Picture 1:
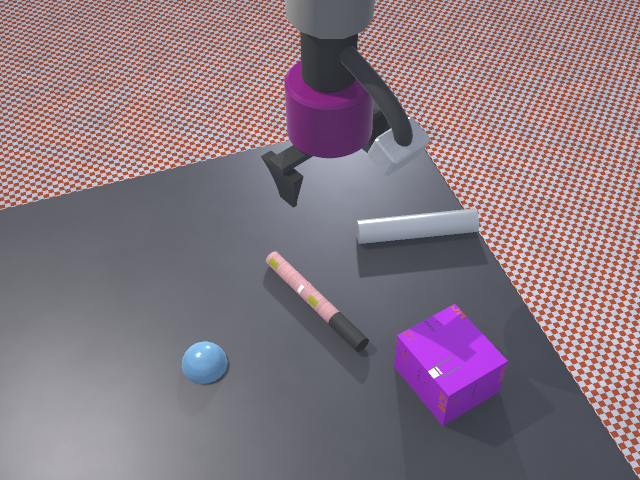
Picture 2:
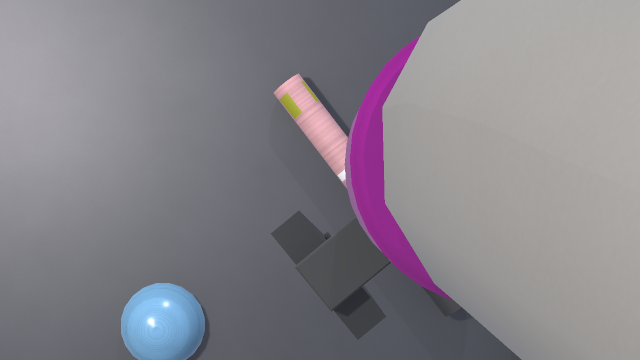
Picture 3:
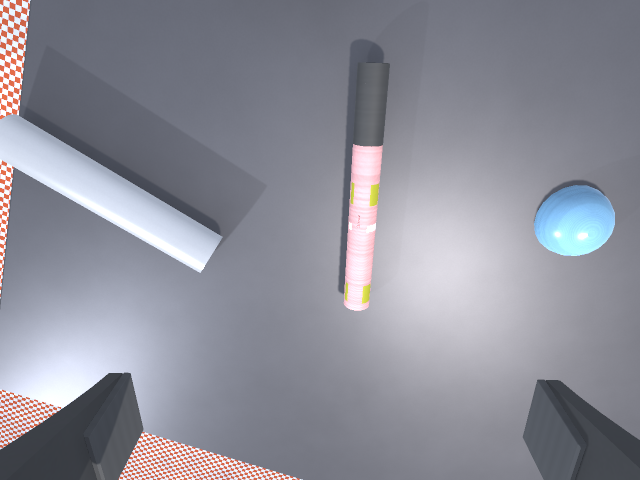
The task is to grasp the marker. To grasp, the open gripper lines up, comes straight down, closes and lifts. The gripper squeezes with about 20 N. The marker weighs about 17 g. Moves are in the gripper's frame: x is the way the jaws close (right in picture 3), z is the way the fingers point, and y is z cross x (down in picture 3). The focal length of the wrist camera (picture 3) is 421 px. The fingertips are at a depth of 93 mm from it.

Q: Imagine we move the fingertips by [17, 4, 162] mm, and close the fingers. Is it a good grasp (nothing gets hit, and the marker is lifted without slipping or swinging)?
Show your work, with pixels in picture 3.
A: Open fingertips: [287, 197] and [437, 198]
Their height above the table: 4 mm
Way in: clear.
The fingers overlap it by 13 mm from their tips.
Width at the pads: 16 mm
Once gripped, the pads press on it head-on.
Weight: about 17 g
Center of mass: [364, 196], 2 mm horizontally from the middle of where it's gripped
The pads can hold that.
Answer: Yes.
